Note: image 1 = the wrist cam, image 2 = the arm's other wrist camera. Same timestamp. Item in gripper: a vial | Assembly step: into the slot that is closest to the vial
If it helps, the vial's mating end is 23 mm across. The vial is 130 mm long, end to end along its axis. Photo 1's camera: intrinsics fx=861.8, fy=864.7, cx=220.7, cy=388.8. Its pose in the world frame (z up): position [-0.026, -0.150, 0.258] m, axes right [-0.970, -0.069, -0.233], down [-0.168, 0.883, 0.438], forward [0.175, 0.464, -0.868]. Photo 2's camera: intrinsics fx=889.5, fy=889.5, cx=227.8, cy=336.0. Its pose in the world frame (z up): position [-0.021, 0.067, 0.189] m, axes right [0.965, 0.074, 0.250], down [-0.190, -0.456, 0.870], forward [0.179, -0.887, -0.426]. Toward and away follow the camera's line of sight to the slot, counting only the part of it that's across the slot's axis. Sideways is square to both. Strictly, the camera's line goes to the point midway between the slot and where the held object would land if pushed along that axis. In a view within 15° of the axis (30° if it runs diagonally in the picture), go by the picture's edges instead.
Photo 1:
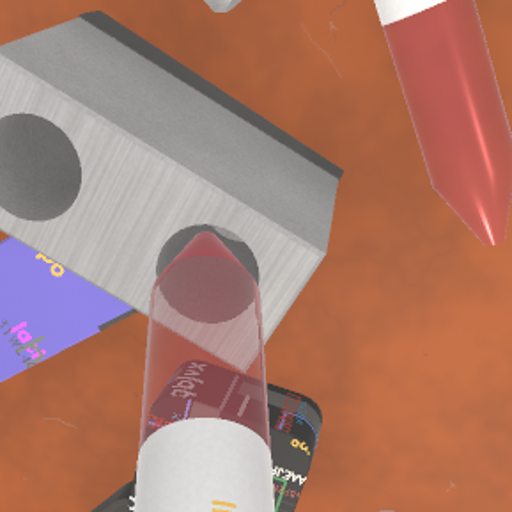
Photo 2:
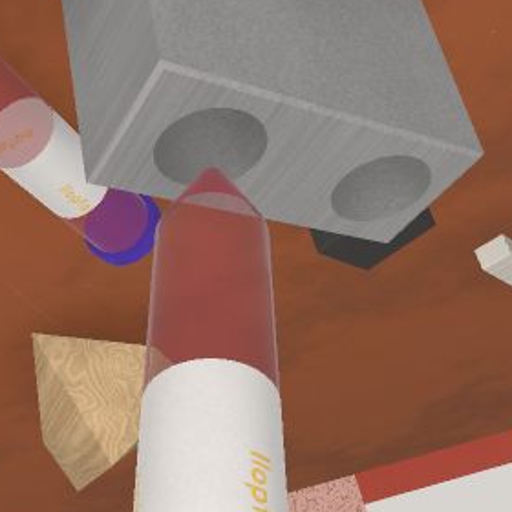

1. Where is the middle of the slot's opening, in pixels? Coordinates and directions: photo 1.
(207, 275)

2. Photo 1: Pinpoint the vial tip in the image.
(205, 241)

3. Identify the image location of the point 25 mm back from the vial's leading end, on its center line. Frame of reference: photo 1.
(205, 314)

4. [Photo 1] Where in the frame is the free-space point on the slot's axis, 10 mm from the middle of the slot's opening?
(199, 291)

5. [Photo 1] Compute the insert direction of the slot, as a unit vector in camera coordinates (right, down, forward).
[0.16, -0.48, 0.86]

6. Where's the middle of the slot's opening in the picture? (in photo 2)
(210, 149)

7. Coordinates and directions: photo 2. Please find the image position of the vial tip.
(212, 178)

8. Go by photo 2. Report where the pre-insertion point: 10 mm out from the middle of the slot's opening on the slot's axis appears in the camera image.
(219, 186)

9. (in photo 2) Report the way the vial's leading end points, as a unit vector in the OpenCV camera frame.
[-0.01, -0.71, 0.70]

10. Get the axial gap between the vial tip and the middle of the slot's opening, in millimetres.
1.1 mm

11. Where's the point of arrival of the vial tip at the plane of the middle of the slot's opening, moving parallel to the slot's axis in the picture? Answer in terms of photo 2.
(211, 174)

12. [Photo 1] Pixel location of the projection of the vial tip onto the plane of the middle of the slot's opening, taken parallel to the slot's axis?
(206, 240)

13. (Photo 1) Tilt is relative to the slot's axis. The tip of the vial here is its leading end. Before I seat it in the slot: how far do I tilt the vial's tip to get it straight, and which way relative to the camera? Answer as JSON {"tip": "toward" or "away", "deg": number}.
{"tip": "away", "deg": 11}

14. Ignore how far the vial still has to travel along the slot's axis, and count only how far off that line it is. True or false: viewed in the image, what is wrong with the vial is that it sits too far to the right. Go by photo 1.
False

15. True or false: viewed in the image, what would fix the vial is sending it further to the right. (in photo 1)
True

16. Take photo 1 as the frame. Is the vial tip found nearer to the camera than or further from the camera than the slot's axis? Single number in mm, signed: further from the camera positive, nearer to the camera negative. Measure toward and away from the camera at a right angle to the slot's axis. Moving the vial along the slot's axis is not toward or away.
-7.6

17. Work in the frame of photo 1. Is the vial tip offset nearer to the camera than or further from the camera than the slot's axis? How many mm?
Nearer, 7.6 mm

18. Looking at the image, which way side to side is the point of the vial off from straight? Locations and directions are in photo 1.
Left

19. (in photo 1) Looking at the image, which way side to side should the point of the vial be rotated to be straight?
Right

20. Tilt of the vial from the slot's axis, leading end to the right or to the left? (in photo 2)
Right

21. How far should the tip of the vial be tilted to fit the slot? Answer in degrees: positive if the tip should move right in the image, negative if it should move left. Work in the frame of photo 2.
-7°

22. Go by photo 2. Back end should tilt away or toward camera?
away

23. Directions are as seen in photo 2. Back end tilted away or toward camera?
toward
